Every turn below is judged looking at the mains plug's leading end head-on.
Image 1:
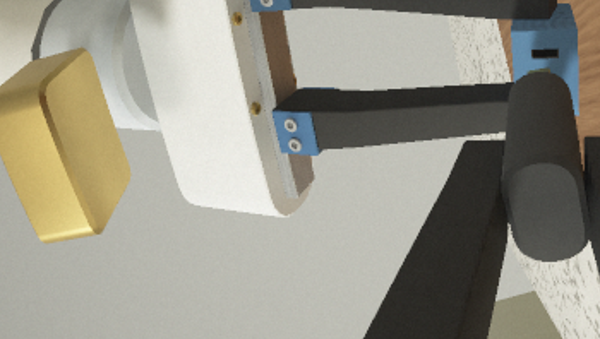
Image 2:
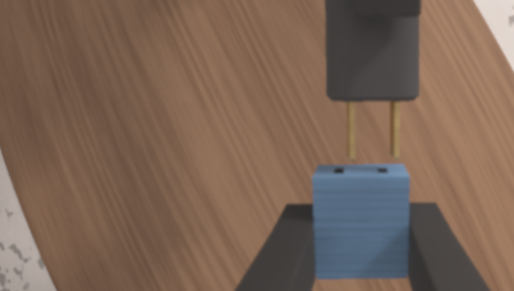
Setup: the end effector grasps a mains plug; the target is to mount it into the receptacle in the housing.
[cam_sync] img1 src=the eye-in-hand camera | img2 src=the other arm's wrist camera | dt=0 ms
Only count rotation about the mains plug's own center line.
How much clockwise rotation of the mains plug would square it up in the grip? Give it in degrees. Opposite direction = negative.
-8.2
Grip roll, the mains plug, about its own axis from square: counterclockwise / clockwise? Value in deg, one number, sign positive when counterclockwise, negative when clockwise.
-8.2
